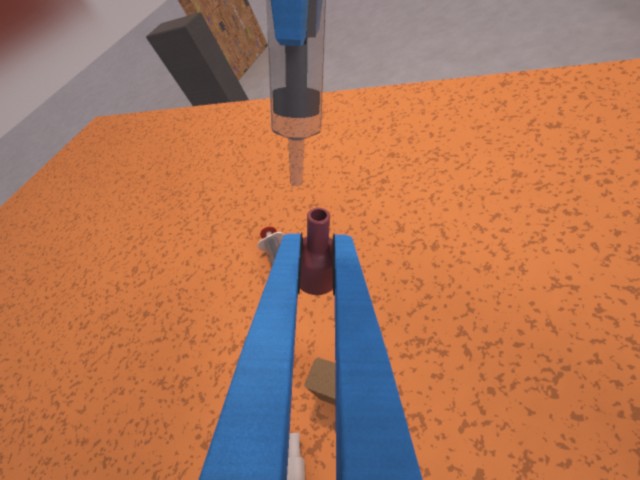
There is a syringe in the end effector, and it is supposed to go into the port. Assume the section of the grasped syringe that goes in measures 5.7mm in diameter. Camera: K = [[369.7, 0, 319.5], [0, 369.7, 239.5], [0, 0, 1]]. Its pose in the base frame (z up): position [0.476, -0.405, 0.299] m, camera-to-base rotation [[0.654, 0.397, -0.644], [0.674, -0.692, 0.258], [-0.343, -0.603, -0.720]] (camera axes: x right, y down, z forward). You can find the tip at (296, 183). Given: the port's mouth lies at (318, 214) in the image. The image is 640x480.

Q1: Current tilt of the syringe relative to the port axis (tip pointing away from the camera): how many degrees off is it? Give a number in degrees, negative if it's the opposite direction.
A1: -15

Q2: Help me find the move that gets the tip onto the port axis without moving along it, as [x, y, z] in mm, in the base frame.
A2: [6.8, 4.3, -3.1]

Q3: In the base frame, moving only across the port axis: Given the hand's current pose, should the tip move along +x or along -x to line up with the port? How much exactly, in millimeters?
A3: +x, 6.8 mm

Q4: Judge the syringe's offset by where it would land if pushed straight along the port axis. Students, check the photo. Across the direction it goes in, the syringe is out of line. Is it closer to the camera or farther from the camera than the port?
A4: Farther

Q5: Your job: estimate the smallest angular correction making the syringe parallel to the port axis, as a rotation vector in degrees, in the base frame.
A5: [10, 9, -5]

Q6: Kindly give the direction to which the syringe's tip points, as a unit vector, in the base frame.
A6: [-0.06, -0.45, -0.89]

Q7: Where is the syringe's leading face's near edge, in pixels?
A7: (296, 186)

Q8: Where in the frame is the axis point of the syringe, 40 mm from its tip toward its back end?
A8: (296, 63)

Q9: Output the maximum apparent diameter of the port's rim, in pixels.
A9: 17 px

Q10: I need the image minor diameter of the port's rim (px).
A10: 12 px

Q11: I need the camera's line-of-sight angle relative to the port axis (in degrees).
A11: 45 degrees

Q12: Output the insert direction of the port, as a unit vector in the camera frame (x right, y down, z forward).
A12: [-0.03, 0.66, 0.75]

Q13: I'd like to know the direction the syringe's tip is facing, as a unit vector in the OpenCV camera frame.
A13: [-0.04, 0.83, 0.56]

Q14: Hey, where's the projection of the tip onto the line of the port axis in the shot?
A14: (319, 187)

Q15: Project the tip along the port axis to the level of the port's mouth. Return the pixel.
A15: (297, 211)

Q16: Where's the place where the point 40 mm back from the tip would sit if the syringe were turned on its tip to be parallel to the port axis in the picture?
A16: (293, 74)
